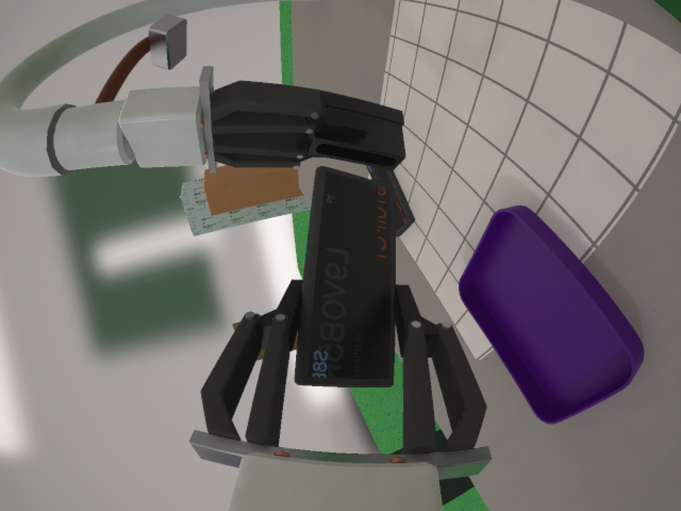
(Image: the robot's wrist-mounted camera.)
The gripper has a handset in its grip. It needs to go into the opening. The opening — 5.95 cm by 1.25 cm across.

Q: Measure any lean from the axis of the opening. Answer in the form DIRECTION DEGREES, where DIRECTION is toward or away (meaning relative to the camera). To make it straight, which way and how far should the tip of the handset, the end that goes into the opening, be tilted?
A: toward 6

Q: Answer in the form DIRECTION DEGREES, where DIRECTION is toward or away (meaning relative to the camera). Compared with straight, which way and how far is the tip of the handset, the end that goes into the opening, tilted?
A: away 6

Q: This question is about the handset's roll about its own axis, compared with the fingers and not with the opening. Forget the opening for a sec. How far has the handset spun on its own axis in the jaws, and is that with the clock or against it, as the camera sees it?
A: 22 degrees with the clock

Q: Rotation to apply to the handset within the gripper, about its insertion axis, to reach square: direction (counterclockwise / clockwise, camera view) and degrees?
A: counterclockwise, 22°

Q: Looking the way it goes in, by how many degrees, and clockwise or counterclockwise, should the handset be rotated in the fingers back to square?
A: It should be rotated 22° counterclockwise back to square.

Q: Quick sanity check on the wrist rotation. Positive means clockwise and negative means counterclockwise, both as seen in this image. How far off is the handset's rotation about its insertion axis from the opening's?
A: 3°

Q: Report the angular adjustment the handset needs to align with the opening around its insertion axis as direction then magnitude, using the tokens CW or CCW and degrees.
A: CCW 3

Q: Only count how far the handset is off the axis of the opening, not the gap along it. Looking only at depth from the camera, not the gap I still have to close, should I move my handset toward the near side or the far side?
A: Toward the near side.

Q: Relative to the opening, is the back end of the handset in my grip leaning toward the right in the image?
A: No

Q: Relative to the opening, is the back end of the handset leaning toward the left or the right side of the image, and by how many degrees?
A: Toward the left side, 3 degrees
